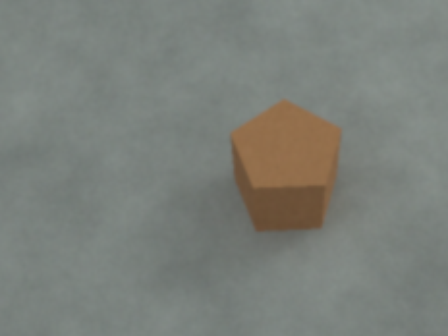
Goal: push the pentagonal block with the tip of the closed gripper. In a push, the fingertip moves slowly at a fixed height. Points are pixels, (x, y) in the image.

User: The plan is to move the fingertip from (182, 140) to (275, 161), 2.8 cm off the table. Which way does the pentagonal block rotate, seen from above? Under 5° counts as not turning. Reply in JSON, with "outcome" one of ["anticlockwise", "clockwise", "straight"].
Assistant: {"outcome": "straight"}
